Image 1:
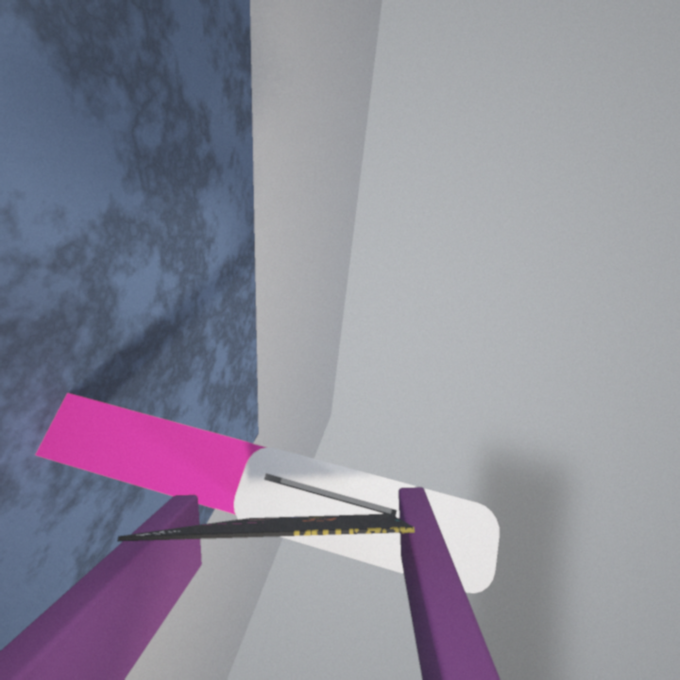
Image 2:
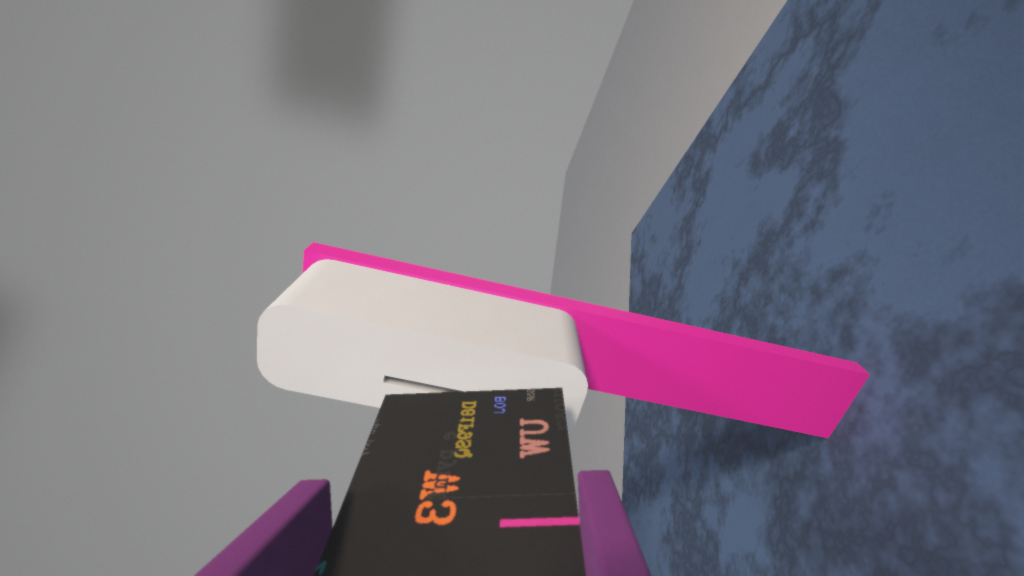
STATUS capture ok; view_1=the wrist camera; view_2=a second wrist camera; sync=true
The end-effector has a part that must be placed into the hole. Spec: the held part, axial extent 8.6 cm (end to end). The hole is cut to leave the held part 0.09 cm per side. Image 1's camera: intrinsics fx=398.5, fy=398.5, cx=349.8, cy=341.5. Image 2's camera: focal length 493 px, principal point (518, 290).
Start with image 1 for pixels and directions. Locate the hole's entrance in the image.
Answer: (329, 494)
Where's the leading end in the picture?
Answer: (319, 516)
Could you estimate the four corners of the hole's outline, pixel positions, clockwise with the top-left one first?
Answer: (265, 473), (397, 509), (395, 517), (263, 479)
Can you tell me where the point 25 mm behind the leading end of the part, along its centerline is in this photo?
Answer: (310, 519)
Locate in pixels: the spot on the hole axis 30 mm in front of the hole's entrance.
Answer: (321, 494)
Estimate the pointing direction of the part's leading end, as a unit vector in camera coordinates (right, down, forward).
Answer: [0.04, 0.37, 0.93]
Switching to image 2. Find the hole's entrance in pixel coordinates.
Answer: (468, 395)
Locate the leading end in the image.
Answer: (473, 391)
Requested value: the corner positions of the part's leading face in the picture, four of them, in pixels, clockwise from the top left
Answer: (390, 393), (557, 387), (557, 389), (390, 396)
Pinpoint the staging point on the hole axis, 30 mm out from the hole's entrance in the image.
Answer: (457, 463)
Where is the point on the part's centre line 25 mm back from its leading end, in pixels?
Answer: (465, 451)
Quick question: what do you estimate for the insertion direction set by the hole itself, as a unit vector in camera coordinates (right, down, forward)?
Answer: [0.01, -0.42, 0.91]
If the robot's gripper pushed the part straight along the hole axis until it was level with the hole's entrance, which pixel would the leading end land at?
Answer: (476, 375)
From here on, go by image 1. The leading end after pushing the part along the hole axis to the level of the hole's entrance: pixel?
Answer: (321, 515)
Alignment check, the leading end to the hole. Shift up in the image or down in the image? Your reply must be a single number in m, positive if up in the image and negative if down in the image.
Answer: 0.0080
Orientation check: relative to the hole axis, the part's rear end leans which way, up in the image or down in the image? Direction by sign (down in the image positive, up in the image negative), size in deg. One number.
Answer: -1
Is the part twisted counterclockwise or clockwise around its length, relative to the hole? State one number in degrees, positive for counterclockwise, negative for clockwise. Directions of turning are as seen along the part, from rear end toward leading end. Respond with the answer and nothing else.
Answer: 16
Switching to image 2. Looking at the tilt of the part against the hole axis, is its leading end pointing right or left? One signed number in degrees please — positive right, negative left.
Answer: 0
